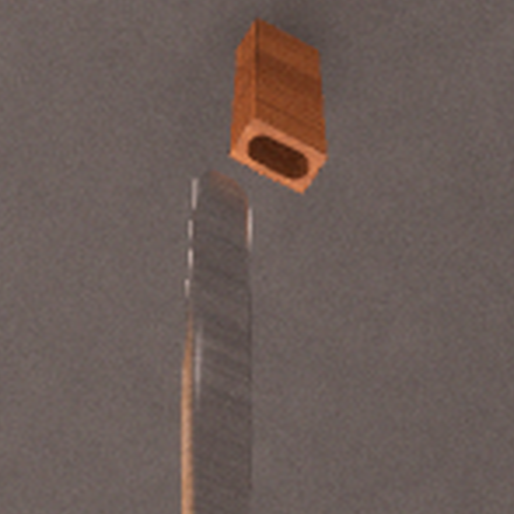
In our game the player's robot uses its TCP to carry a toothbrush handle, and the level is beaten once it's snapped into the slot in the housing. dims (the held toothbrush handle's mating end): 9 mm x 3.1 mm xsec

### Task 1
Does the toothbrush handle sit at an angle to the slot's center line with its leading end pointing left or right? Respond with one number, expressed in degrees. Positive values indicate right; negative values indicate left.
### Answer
-2

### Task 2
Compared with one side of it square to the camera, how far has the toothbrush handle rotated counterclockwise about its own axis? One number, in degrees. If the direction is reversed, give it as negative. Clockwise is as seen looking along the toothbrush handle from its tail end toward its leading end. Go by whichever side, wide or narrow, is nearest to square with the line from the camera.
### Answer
-28

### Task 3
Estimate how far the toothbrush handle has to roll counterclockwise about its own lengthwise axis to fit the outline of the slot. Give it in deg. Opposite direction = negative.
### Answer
0

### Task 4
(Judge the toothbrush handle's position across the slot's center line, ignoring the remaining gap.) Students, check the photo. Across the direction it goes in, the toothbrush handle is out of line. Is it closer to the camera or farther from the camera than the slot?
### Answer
Closer

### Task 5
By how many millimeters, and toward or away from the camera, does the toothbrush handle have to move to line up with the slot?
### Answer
2.4 mm away from the camera.

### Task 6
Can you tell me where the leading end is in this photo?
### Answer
(221,180)

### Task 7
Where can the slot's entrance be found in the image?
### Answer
(278,157)

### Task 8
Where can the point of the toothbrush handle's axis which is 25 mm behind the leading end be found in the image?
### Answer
(219,272)

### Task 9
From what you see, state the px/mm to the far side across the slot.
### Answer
5.5

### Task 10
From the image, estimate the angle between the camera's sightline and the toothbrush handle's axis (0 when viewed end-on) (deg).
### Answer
29

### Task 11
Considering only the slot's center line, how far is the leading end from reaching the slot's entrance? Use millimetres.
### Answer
12.4 mm

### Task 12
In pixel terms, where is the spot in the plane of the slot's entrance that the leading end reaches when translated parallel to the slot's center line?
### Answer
(224,142)

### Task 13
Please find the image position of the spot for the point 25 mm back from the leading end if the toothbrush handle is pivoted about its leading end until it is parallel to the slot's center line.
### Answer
(214,271)
